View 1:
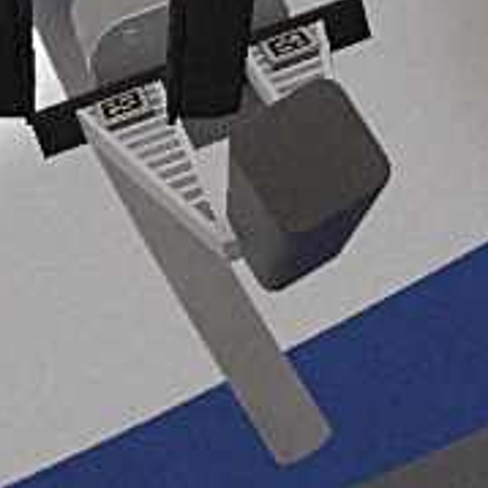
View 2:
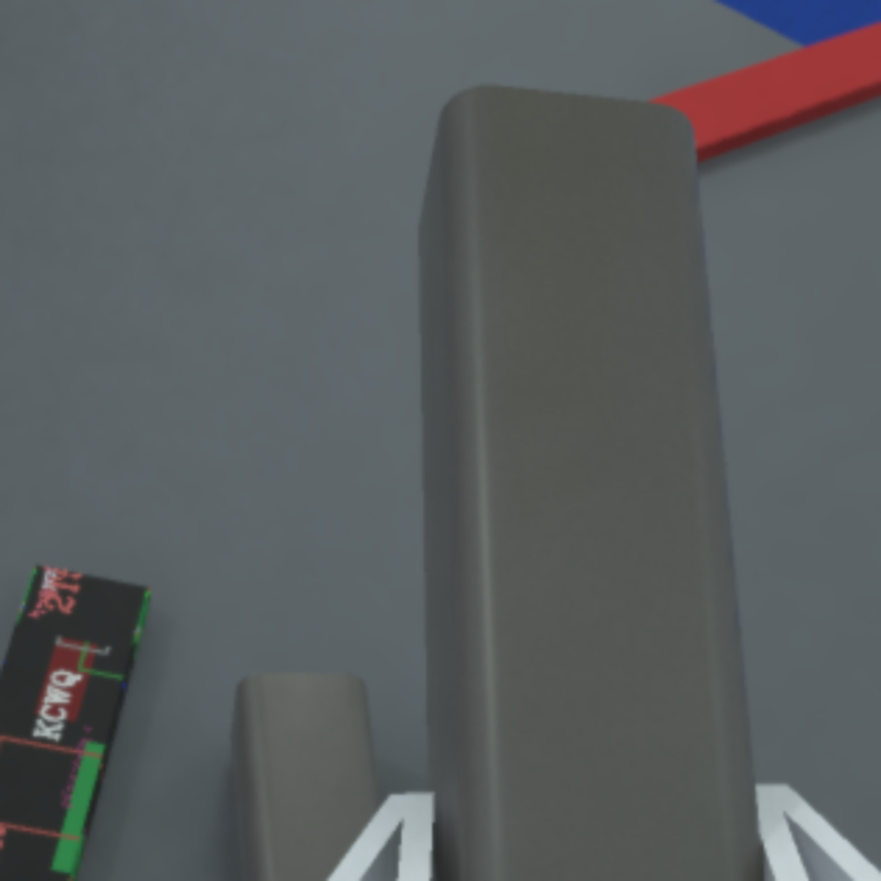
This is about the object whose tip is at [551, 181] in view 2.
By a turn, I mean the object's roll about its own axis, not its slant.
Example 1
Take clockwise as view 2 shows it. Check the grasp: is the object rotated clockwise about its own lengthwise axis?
yes
